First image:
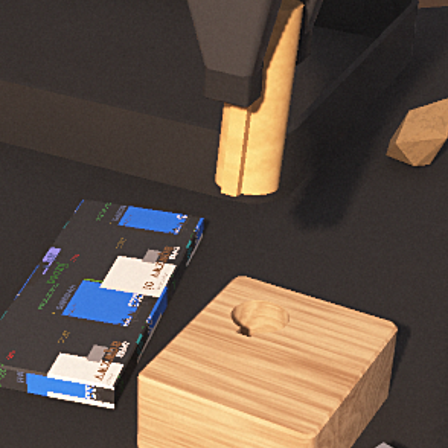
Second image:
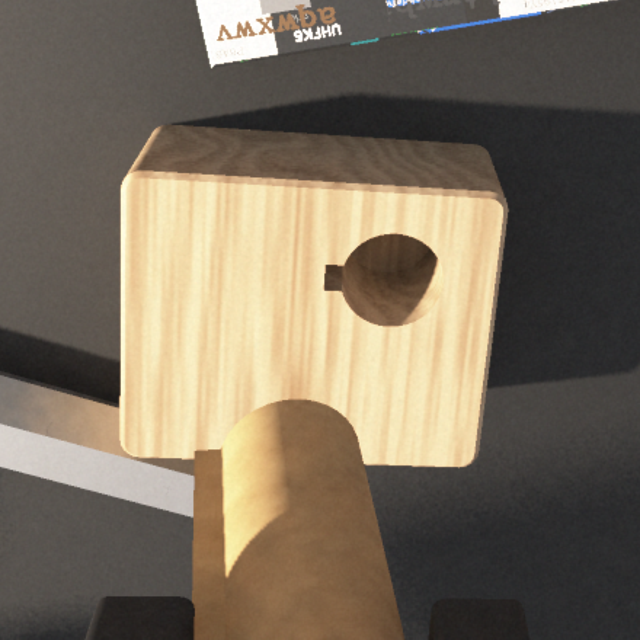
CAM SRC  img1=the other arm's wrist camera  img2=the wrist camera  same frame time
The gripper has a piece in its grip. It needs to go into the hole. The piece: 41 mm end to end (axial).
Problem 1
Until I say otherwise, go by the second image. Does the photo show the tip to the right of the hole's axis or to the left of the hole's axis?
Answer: Left
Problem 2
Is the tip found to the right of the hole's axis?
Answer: No
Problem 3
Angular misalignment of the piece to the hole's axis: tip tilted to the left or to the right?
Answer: Left
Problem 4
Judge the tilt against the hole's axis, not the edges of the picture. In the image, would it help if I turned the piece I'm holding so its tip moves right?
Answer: Yes
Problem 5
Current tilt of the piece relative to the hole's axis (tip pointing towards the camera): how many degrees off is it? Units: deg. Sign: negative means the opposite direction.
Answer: 0
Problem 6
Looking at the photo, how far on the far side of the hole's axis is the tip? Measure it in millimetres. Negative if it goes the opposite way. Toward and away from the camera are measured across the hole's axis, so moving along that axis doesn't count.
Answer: -1
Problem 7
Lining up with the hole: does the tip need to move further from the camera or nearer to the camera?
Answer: Further
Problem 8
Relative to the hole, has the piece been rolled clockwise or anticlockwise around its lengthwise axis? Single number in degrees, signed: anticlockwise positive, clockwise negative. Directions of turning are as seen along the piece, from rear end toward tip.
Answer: 1
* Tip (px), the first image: [246, 182]
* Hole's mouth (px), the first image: [260, 316]
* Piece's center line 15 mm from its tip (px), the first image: [255, 119]
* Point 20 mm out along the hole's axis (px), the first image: [265, 247]
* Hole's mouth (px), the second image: [392, 280]
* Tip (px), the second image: [290, 460]
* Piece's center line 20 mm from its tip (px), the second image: [308, 607]
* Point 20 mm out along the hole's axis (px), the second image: [397, 353]
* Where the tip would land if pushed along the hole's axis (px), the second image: [309, 273]
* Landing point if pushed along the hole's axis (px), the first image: [237, 338]
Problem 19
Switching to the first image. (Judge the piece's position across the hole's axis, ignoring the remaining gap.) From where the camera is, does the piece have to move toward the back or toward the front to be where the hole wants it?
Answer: back
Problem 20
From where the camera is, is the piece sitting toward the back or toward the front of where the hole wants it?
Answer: front
